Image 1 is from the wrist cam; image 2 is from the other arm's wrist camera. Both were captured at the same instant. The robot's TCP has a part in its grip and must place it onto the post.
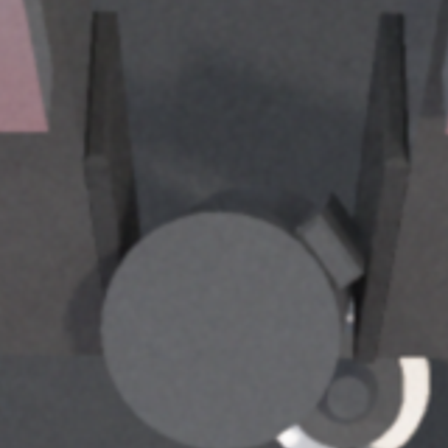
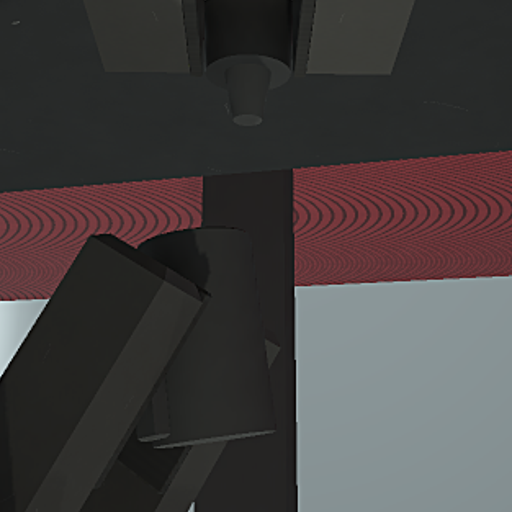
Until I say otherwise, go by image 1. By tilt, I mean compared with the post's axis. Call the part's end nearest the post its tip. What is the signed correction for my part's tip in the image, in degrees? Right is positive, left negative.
-3.8°
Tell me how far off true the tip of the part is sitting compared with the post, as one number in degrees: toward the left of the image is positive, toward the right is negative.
-3.8°
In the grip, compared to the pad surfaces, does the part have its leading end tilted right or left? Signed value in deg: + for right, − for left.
5.8
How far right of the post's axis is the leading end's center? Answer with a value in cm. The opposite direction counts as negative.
-0.98
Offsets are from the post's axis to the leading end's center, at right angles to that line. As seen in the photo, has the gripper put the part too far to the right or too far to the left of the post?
It has put it too far to the left.
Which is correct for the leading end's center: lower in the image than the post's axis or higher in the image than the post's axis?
higher
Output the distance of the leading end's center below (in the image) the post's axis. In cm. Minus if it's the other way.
-1.32
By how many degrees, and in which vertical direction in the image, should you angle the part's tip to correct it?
7.0° down
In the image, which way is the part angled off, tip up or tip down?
Tip up
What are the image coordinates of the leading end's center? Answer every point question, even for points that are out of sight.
(257,281)
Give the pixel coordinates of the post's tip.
(347,397)
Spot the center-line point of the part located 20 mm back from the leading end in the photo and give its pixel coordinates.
(235,311)
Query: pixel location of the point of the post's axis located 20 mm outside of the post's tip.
(354,415)
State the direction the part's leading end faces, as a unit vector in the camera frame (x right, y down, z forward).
[0.11, -0.26, 0.96]
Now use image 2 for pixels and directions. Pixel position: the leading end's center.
(193,242)
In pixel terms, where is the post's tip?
(247,120)
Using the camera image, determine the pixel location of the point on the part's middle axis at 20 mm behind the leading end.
(207,363)
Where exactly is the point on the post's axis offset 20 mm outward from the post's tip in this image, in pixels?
(246,241)
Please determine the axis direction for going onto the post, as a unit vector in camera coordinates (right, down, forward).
[0.01, -0.93, 0.37]
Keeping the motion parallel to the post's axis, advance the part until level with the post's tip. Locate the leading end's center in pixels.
(196,150)
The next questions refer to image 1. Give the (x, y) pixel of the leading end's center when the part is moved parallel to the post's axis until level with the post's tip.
(261,279)
